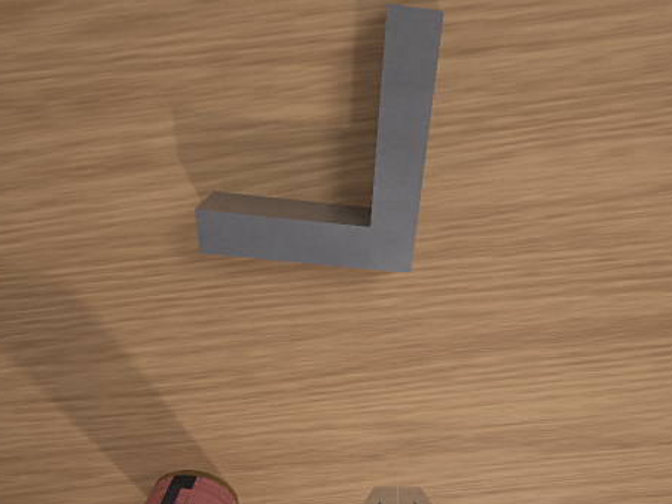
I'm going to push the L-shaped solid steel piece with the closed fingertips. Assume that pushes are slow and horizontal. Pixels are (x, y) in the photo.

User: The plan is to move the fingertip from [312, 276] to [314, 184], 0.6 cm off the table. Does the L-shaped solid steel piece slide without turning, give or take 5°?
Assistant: No
